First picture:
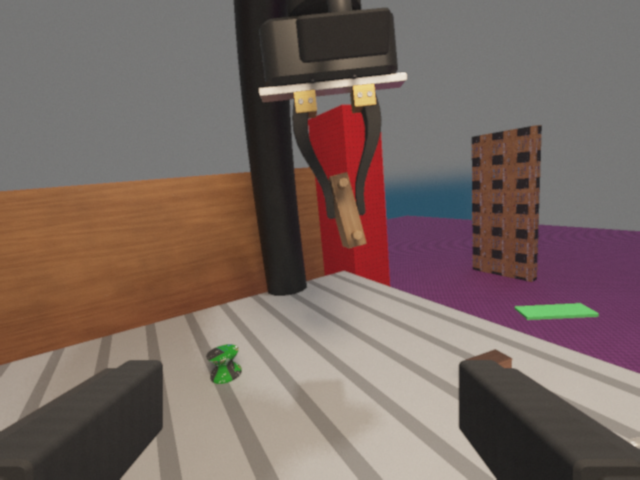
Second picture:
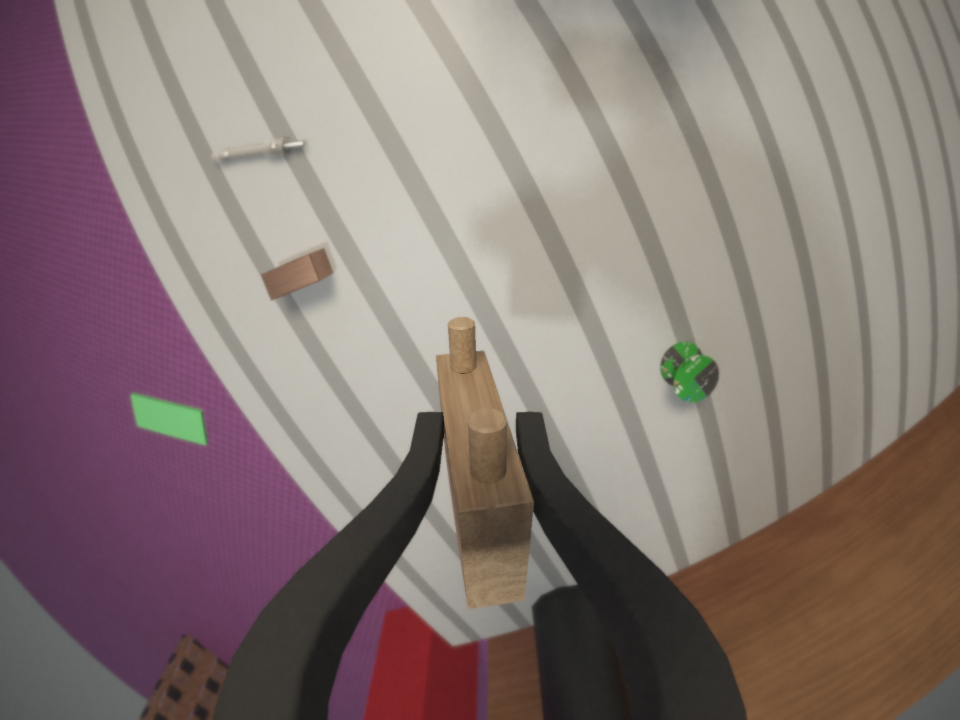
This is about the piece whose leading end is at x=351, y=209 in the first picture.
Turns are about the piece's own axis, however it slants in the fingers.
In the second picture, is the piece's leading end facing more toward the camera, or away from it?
toward
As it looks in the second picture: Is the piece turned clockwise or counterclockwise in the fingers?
counterclockwise
